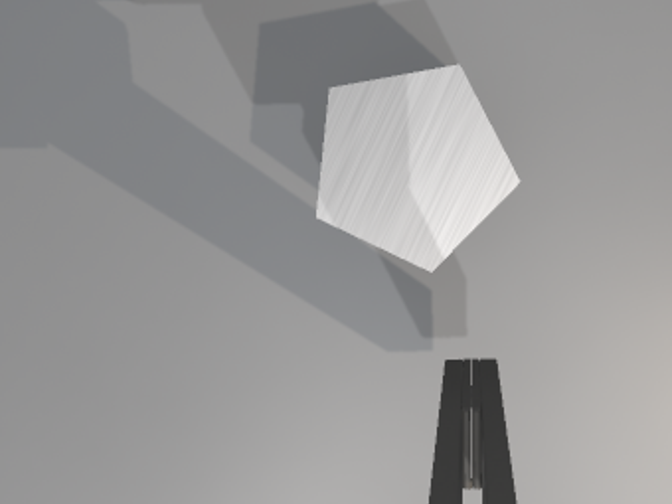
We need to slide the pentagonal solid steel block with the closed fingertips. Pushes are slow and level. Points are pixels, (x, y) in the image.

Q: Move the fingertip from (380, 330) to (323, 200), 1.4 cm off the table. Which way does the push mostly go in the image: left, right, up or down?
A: up

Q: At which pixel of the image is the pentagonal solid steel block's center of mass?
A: (416, 165)

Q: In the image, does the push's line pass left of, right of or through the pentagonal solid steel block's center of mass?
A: Left of it

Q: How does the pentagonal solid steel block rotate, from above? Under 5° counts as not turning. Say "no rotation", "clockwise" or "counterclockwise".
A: clockwise
